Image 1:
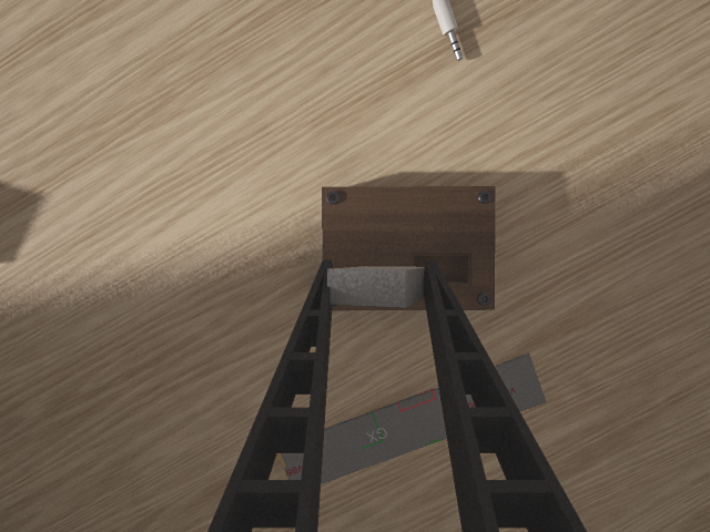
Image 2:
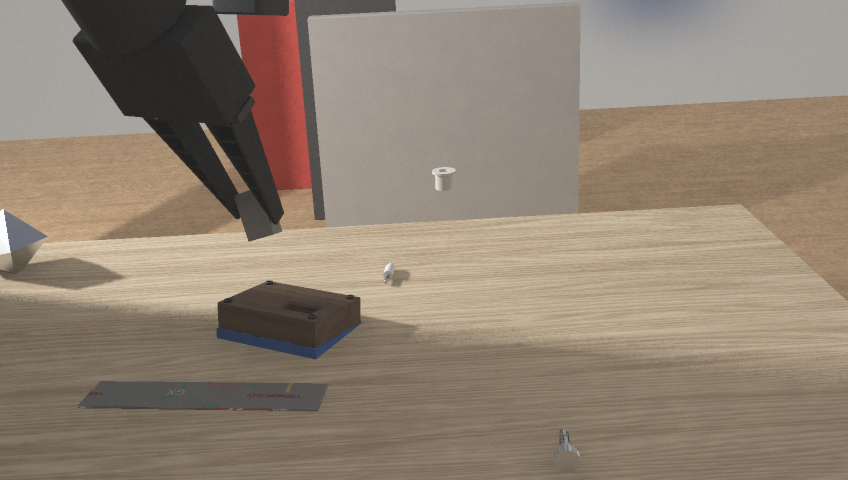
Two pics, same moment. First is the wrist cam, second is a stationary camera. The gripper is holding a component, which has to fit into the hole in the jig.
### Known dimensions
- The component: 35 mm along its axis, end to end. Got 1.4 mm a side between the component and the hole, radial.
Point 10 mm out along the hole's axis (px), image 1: (445, 270)

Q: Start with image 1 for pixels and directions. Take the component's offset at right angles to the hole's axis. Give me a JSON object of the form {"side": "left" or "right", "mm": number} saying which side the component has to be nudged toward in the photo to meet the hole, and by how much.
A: {"side": "right", "mm": 26.6}

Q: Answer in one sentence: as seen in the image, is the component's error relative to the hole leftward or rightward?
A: Its error is leftward.
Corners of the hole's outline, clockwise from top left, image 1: (414, 256), (468, 255), (468, 283), (414, 283)
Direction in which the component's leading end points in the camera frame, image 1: [0.35, -0.02, 0.94]
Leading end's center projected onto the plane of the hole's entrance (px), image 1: (386, 273)
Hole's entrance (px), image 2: (299, 307)
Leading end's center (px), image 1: (396, 280)
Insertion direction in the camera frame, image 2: [-0.01, 0.97, 0.25]
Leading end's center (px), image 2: (265, 236)

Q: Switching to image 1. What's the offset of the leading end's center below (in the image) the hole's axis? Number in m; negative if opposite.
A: 0.0020

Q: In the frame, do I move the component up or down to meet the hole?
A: up
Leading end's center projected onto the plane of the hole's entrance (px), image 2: (267, 302)
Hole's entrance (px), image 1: (441, 269)
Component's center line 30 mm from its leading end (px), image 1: (369, 286)

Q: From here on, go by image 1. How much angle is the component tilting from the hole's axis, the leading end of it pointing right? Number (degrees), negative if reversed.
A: 20.2

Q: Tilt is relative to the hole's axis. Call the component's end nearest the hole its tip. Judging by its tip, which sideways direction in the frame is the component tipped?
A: Right

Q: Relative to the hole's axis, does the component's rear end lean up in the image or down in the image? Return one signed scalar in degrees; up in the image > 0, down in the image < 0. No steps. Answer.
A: 0.5
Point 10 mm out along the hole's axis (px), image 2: (299, 293)
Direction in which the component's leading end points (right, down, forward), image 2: [0.29, 0.95, 0.07]
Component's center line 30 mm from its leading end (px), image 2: (252, 196)

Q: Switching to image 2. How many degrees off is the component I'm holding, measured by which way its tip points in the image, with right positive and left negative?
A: 15.8°

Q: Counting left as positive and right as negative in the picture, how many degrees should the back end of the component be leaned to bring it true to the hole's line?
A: -15.8°
